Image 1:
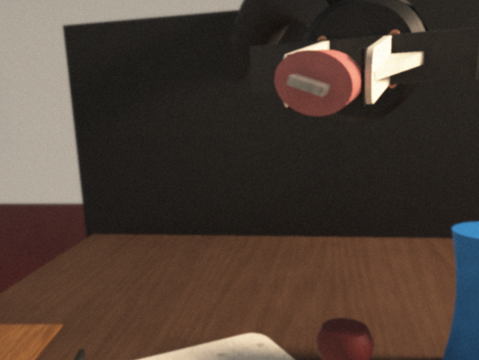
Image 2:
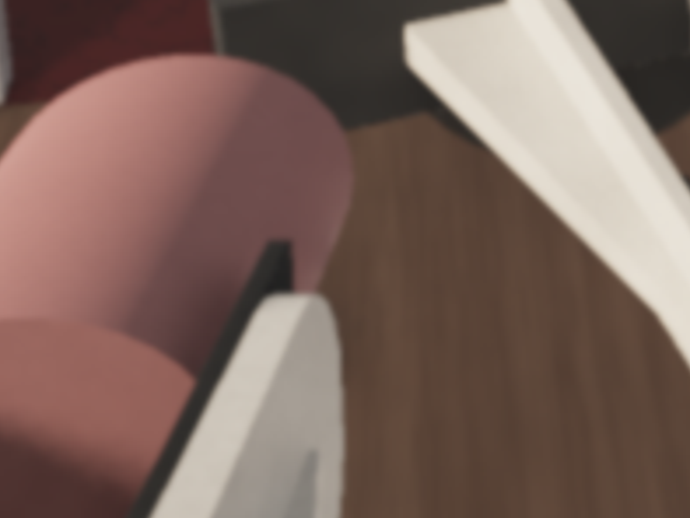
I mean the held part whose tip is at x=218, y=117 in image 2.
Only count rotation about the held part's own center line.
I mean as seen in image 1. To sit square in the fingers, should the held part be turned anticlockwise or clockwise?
anticlockwise
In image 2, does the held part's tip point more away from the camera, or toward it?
away
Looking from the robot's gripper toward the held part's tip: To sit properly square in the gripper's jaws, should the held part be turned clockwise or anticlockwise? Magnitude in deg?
clockwise, 21.0 degrees
